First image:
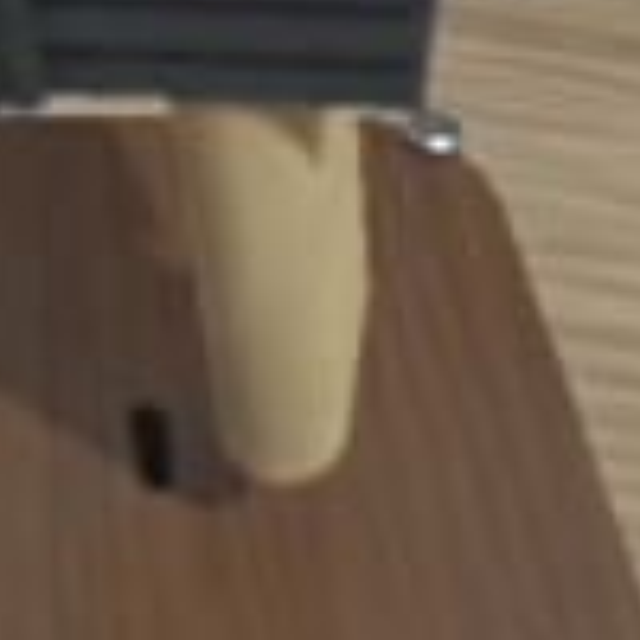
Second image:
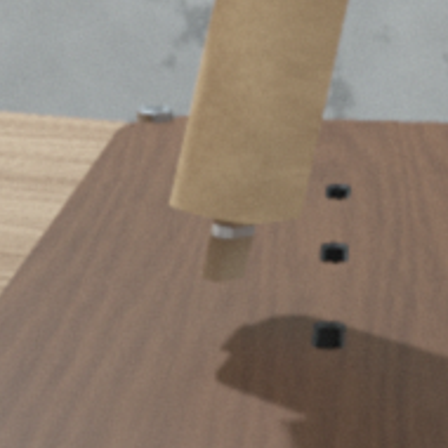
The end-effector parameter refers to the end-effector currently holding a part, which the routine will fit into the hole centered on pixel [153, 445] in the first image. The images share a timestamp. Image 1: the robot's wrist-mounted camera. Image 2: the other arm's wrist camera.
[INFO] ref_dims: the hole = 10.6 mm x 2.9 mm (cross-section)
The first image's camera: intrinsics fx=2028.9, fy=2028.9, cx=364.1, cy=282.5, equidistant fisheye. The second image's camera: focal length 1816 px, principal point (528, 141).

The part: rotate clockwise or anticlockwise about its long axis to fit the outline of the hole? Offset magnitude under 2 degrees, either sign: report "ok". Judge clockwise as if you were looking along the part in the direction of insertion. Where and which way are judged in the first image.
Anticlockwise
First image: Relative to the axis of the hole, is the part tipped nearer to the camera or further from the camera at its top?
Nearer
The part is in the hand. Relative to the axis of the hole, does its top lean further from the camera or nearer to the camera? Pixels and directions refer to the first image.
Nearer
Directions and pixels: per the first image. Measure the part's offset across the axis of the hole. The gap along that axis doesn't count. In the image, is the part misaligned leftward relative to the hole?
No
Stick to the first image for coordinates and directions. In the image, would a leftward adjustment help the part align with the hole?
Yes
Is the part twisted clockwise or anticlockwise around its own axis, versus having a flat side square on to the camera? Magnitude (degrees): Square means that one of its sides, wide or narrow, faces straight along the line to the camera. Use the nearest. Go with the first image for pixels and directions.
13 degrees clockwise
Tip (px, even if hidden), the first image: (302, 413)
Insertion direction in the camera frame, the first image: [-0.12, 0.76, 0.64]
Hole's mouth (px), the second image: (328, 334)
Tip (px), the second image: (222, 277)
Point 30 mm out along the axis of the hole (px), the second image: (335, 85)
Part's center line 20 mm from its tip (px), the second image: (259, 113)
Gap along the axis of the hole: 0.60 cm
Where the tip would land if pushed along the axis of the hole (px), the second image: (222, 326)
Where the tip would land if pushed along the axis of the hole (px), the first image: (296, 460)
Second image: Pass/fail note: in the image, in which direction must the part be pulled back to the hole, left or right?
Right
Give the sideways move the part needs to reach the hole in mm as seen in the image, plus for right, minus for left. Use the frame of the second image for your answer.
+12.6 mm
